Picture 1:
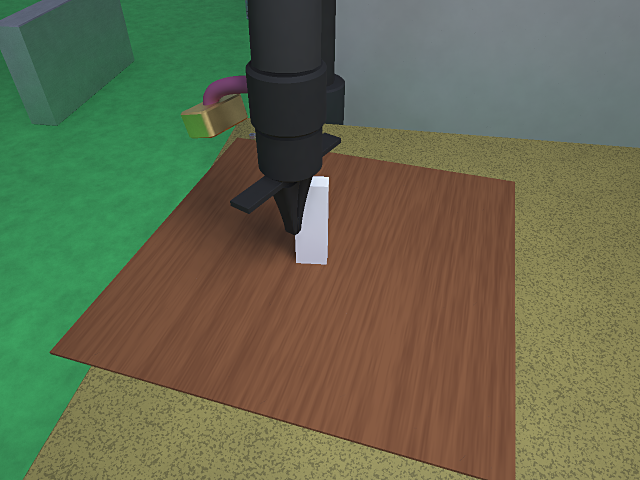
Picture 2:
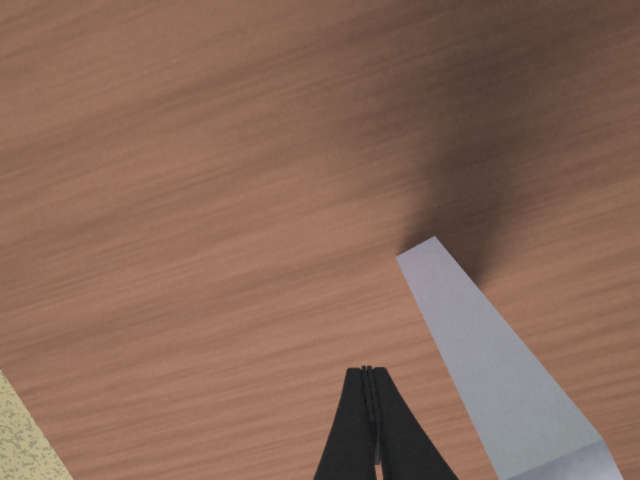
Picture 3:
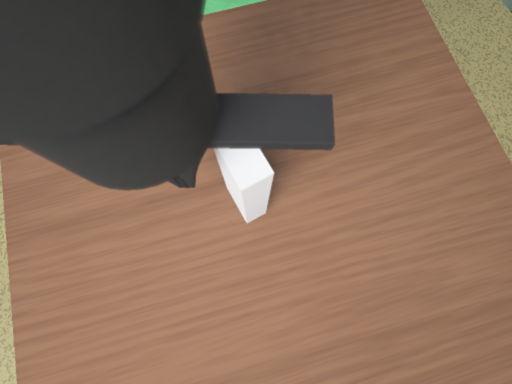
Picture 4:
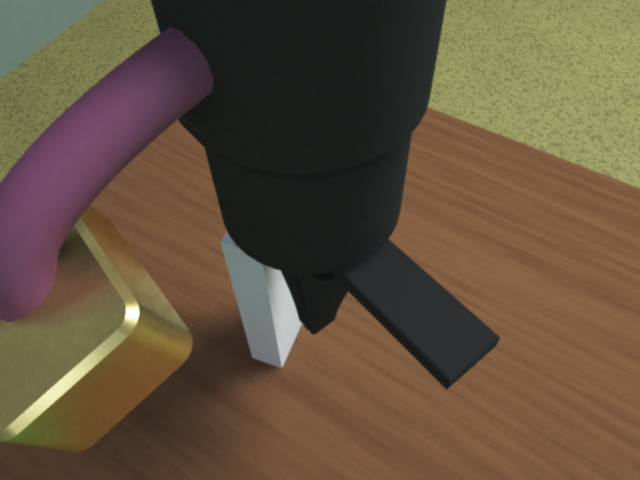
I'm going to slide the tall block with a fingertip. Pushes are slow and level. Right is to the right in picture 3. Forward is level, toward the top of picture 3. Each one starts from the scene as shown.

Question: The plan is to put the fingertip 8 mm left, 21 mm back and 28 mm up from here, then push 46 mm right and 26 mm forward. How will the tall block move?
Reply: It starts to tip over.

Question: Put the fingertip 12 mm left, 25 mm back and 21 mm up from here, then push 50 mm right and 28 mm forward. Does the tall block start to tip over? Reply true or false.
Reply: true
